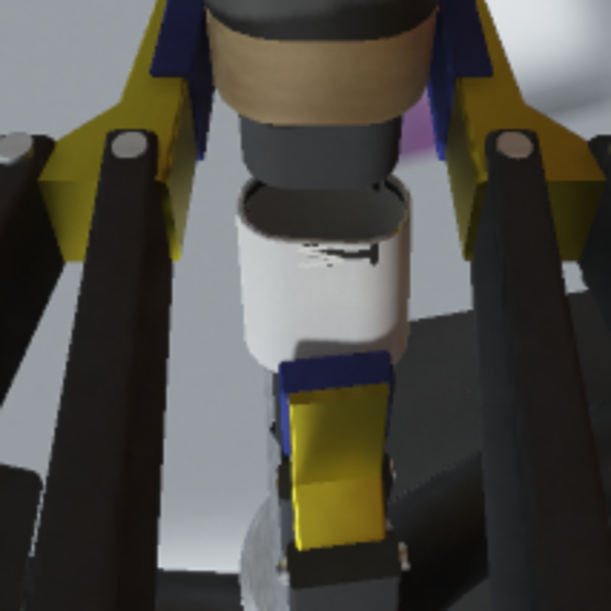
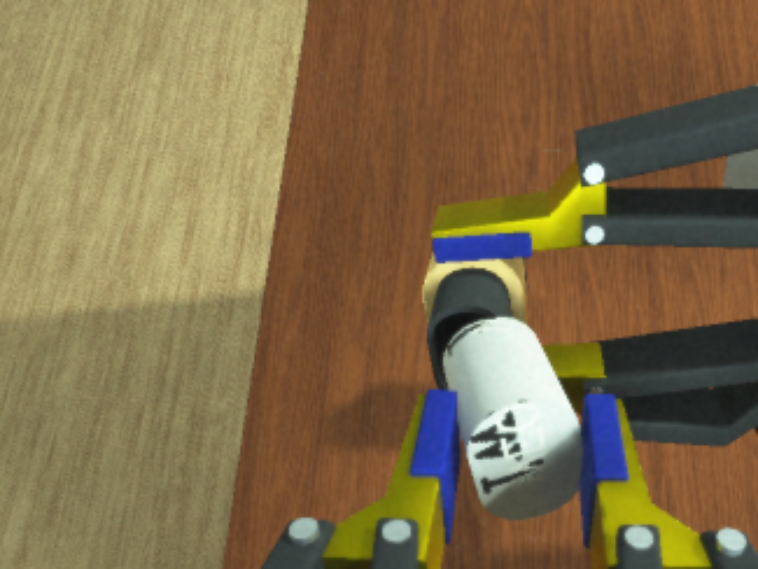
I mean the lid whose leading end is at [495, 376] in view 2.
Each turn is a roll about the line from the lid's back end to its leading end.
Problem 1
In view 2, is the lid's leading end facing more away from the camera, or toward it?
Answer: away
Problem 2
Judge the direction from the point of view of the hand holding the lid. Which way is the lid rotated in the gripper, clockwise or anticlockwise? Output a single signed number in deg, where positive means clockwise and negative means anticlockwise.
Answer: -10
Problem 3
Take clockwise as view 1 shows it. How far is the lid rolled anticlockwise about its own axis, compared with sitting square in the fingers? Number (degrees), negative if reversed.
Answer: -10
